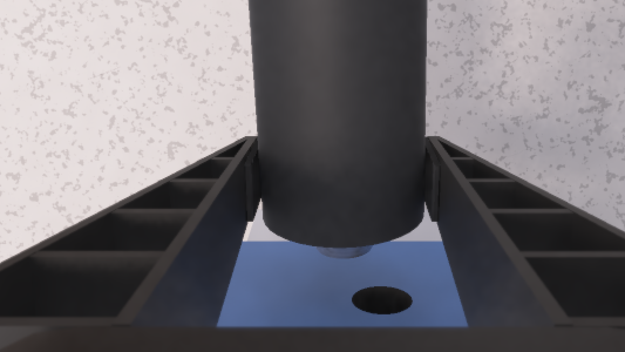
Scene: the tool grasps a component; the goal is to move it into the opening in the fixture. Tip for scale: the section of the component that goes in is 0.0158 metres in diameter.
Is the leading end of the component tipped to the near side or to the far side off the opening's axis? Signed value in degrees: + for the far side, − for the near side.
4
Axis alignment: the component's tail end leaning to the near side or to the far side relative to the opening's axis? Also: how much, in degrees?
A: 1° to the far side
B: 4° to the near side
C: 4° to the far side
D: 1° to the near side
B
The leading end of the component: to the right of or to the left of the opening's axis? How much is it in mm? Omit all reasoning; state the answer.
left, 10 mm
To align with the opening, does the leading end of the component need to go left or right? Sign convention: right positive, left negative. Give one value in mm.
10
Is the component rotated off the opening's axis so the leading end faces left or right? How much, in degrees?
right, 1°
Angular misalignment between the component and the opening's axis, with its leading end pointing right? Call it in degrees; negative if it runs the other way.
1
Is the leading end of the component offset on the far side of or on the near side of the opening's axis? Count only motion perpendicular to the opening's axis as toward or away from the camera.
far side
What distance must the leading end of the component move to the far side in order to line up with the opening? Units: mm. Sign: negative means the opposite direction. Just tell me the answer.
-6
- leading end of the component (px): (344, 245)
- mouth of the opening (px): (382, 299)
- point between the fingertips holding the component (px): (342, 161)
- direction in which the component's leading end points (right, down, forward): [0.02, 0.94, 0.33]
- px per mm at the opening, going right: 3.8
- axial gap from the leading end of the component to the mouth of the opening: 13 mm
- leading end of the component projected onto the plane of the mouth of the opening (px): (344, 288)
